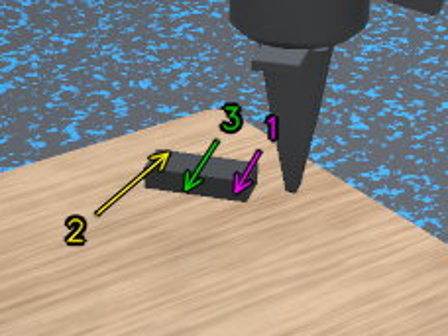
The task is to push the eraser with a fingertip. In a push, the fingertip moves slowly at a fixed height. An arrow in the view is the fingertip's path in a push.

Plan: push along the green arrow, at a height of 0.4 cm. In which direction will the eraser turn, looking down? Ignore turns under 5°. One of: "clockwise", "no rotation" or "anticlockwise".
anticlockwise
